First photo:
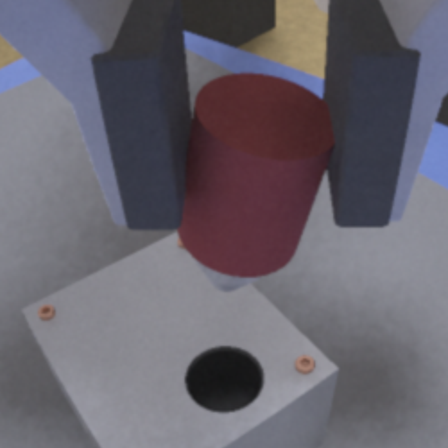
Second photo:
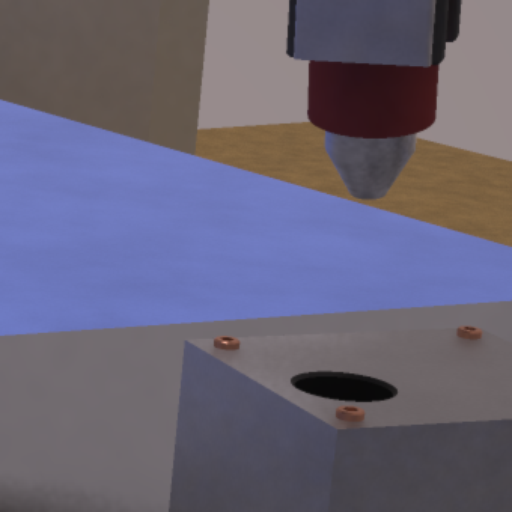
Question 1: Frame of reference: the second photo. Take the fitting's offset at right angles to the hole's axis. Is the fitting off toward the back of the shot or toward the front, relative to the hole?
Toward the front

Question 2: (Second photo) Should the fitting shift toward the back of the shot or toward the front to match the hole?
Toward the back

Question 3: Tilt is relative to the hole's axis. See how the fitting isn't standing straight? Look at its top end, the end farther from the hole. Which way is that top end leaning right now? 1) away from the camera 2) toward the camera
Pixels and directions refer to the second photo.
2

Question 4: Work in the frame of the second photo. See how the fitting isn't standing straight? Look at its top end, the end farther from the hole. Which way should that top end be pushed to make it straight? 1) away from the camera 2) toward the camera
1

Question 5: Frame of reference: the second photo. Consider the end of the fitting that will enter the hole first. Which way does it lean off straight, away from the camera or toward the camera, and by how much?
Away from the camera, 12°

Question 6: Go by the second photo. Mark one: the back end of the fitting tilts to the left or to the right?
left
